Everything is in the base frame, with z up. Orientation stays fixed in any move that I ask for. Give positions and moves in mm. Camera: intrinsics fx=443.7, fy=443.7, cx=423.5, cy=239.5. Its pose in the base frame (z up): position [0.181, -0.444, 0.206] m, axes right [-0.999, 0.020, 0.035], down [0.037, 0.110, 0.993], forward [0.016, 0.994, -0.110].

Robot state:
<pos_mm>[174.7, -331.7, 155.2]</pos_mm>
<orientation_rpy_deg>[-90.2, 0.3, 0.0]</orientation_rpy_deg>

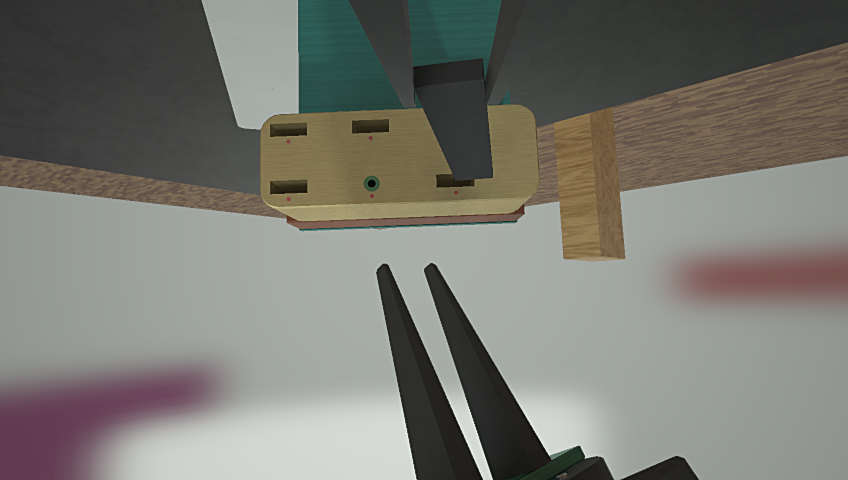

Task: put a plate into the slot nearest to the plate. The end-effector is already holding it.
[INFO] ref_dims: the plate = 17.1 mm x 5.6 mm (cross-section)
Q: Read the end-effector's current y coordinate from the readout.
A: -331.7

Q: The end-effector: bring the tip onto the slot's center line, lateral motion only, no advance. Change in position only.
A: [8.1, 0.0, 0.6]

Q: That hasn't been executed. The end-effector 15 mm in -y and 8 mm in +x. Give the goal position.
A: [182.7, -346.7, 155.2]
